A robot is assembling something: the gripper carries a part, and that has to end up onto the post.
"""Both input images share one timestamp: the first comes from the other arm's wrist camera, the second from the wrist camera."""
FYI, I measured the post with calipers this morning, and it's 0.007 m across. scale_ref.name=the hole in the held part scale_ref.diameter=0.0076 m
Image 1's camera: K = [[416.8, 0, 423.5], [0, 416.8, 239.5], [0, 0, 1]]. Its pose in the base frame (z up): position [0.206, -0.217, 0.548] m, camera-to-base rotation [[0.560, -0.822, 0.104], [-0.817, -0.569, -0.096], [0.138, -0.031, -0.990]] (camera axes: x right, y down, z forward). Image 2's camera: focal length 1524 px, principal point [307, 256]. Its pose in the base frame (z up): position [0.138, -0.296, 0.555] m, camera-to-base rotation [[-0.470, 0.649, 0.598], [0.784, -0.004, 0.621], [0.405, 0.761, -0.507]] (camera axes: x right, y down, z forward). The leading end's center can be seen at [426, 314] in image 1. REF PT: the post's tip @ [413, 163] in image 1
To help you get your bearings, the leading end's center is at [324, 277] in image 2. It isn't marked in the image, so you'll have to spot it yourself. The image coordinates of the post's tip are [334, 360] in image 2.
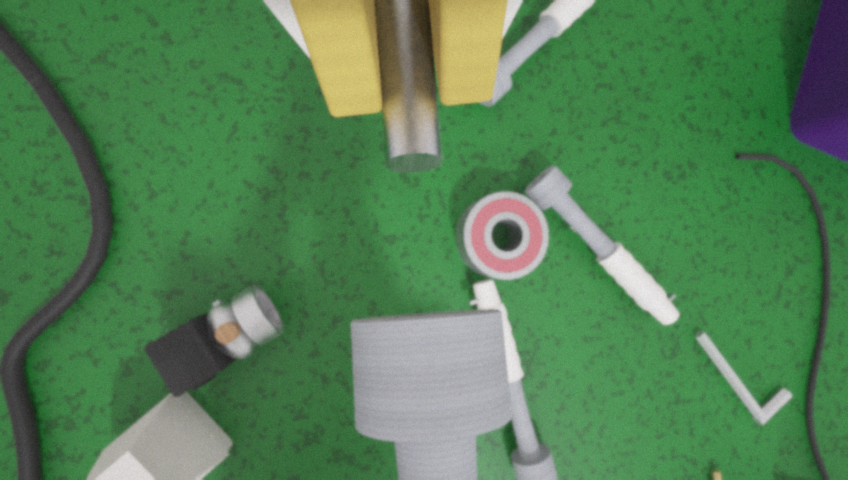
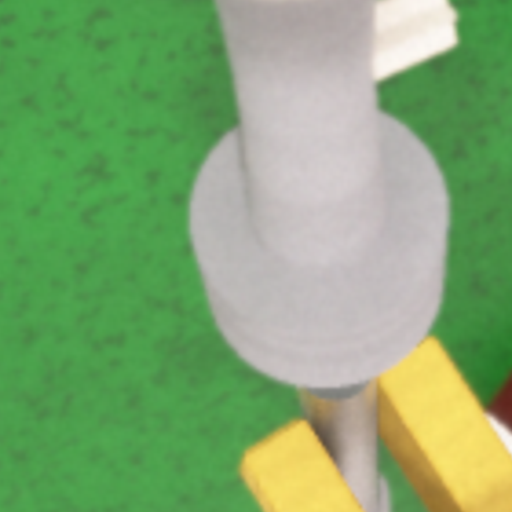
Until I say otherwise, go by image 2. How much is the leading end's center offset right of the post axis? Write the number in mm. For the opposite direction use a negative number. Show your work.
Leading end at [324, 277], post at [334, 360]
Gap along the axis ≈ 18.0 mm
Pushed straight on, it lands at [333, 361]
Its miss has a component of 1.7 px left
Scale that way ≈ 12.01 px/mm
Offset = 1.7 / 12.01 = 0.1 mm
Answer: -0.1
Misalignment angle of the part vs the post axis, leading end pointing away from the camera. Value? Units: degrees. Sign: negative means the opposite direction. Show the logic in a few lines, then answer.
If it were straight, the part would be seen about 23° from end-on
It's seen about 23° from end-on
Its tail end leans 23 - 23 = 0°
Answer: 0
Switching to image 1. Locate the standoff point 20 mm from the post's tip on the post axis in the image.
[426, 331]
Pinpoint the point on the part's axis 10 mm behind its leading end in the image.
[432, 405]
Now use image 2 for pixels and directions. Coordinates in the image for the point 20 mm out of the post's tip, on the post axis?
[325, 265]
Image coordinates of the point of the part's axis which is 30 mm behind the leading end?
[303, 61]
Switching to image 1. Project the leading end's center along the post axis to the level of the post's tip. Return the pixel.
[415, 163]
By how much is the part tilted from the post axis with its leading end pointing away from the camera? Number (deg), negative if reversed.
0
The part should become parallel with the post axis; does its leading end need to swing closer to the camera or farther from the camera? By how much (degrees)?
0°
